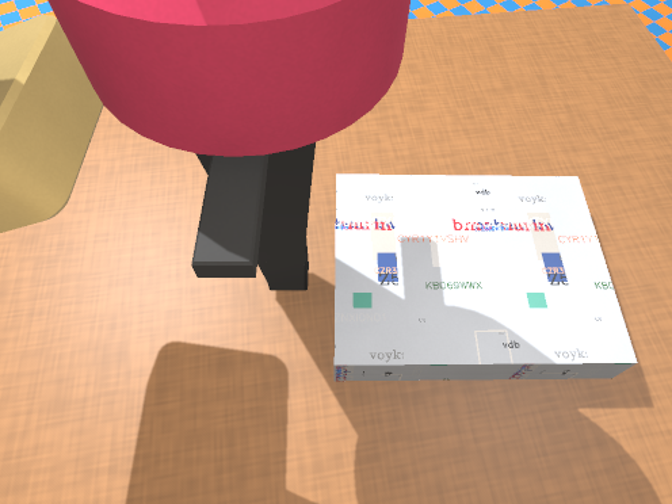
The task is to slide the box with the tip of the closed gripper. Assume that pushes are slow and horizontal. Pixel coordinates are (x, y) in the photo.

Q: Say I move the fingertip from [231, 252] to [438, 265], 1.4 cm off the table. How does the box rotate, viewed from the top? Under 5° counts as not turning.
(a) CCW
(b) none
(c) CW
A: b
